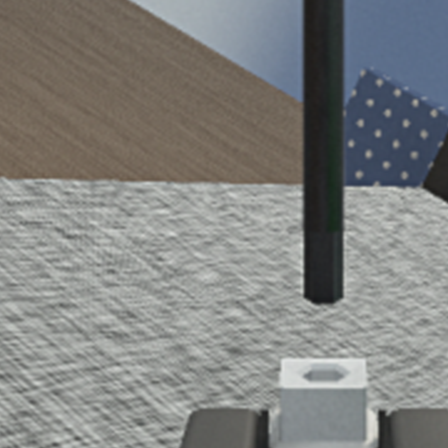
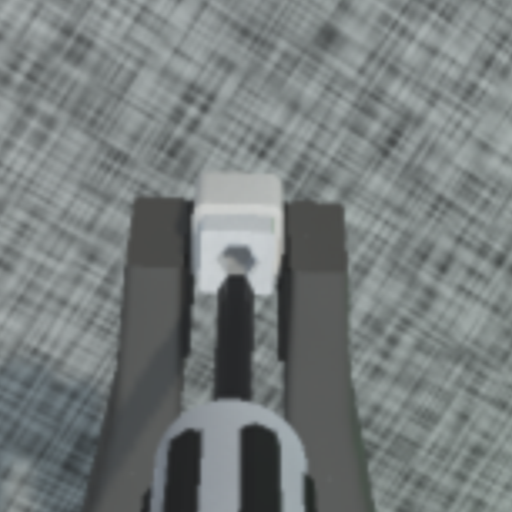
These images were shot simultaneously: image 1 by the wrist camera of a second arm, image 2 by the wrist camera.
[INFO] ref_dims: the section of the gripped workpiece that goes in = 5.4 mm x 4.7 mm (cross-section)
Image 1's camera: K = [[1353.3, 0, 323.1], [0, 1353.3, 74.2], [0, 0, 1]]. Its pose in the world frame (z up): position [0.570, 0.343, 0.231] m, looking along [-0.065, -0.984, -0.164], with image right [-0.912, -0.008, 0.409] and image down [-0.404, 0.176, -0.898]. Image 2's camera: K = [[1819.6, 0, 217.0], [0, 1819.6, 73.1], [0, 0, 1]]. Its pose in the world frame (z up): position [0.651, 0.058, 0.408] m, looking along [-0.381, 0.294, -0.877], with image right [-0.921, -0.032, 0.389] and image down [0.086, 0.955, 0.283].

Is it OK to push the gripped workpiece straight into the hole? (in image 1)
Yes. It's lined up and straight, so guide it straight in.
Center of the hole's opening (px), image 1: (323, 372)
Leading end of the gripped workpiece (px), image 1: (323, 299)
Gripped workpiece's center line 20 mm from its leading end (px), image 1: (323, 153)
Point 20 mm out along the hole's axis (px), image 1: (323, 228)
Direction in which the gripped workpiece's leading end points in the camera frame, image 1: [0.00, 0.99, 0.16]
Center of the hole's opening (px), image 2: (236, 262)
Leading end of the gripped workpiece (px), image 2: (236, 287)
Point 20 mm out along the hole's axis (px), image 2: (235, 314)
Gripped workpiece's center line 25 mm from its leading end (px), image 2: (233, 358)
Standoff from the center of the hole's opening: 10.2 mm
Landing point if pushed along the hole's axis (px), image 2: (236, 262)
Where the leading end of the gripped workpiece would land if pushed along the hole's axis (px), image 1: (323, 372)

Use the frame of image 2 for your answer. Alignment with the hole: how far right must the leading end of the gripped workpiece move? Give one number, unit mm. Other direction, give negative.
0.0
